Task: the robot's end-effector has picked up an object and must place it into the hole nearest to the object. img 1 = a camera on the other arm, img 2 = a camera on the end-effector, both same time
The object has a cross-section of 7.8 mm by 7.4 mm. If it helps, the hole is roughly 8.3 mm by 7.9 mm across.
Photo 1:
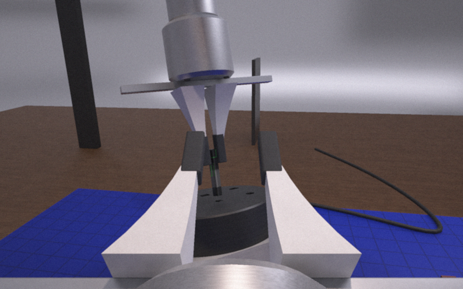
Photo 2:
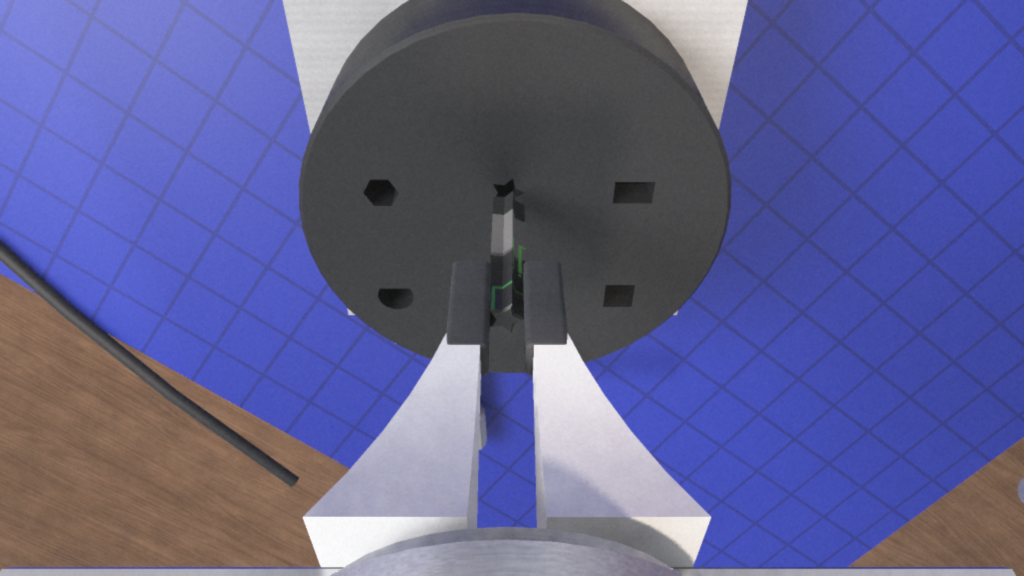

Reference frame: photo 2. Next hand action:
It's lined up and straight, so guide it straight in.
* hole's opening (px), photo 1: [218, 200]
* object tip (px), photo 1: [217, 195]
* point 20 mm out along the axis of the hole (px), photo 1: [215, 178]
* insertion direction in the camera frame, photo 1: [0.13, 0.99, 0.06]
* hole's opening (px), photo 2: [507, 192]
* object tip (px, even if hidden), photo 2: [507, 203]
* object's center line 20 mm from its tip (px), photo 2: [506, 255]
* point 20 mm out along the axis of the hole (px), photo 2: [507, 241]
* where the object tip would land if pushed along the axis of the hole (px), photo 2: [507, 192]
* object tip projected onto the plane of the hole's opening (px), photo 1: [218, 200]
